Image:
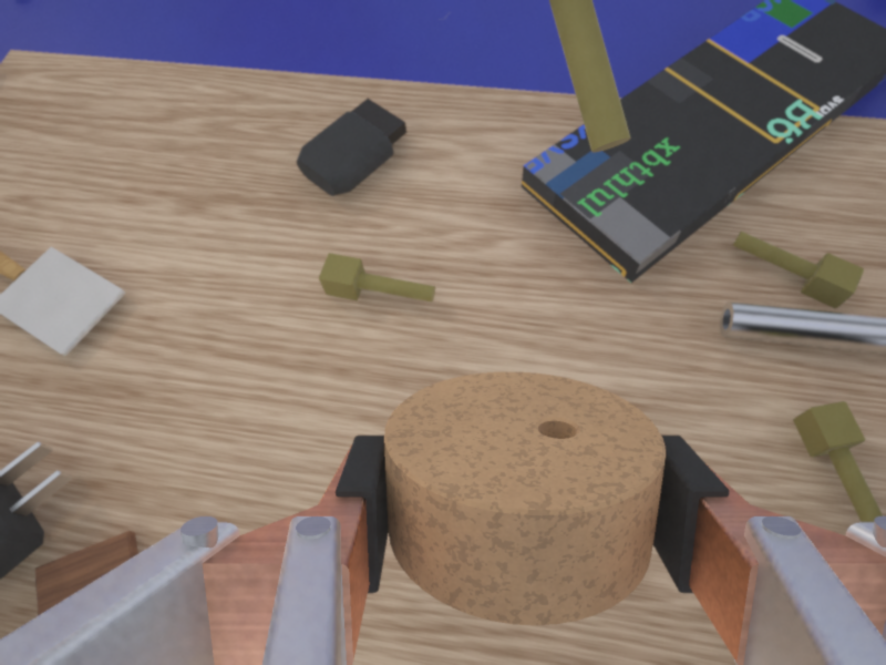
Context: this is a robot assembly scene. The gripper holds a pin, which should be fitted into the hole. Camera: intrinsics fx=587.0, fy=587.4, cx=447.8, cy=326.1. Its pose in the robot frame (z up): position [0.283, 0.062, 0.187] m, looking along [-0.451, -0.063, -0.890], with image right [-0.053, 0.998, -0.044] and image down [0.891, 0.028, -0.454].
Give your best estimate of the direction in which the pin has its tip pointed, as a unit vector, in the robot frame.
[0.80, 0.31, -0.50]

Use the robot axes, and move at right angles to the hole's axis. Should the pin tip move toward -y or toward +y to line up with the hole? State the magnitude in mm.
-y, 5 mm

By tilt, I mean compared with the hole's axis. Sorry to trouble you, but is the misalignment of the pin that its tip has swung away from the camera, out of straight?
No

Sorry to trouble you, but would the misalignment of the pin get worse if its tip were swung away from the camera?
No

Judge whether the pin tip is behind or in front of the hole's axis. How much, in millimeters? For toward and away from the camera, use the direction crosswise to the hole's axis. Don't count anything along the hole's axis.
behind, 2 mm

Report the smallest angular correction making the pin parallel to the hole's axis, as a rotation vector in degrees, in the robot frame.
[-13, 14, -12]
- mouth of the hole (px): [557, 427]
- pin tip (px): [611, 145]
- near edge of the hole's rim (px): [556, 436]
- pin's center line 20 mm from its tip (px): [574, 14]
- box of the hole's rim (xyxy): [538, 418, 576, 437]
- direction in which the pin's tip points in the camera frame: [0.29, 0.95, 0.07]
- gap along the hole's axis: 48 mm
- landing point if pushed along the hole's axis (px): [586, 424]
